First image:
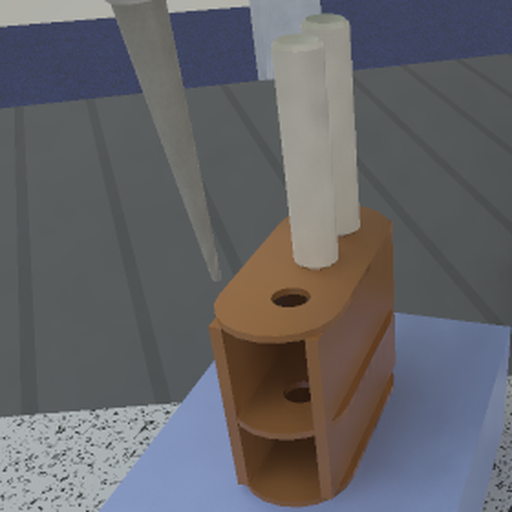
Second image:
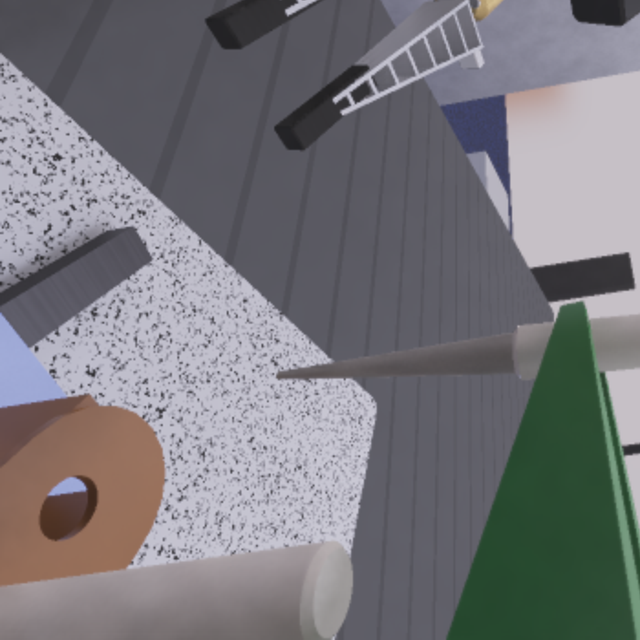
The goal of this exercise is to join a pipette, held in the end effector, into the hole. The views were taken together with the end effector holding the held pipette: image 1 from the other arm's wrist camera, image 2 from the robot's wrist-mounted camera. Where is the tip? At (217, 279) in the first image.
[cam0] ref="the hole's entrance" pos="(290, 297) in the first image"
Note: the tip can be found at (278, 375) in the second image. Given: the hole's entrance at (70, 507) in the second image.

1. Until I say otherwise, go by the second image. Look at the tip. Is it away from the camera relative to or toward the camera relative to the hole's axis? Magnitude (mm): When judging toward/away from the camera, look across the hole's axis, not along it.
22.1 mm away
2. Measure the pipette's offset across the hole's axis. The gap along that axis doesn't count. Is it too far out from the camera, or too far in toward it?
Too far out from the camera, 22.1 mm.
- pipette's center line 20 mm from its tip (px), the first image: (188, 179)
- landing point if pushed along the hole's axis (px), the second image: (190, 389)
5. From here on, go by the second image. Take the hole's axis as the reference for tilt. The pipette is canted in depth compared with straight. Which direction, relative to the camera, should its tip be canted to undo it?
Away from the camera
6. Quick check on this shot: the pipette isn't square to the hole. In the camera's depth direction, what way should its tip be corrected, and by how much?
Away from the camera, 4.7°
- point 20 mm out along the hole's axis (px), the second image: (189, 490)
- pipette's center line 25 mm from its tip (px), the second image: (399, 364)
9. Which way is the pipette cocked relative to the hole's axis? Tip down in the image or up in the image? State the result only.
up
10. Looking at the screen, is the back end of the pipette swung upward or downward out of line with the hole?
downward
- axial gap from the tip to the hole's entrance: 19.1 mm
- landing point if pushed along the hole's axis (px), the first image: (231, 361)
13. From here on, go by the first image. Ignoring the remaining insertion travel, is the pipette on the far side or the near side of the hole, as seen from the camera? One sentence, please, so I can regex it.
It is on the near side.
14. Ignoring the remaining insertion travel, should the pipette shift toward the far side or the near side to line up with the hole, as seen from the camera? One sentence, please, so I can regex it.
It should shift toward the far side.
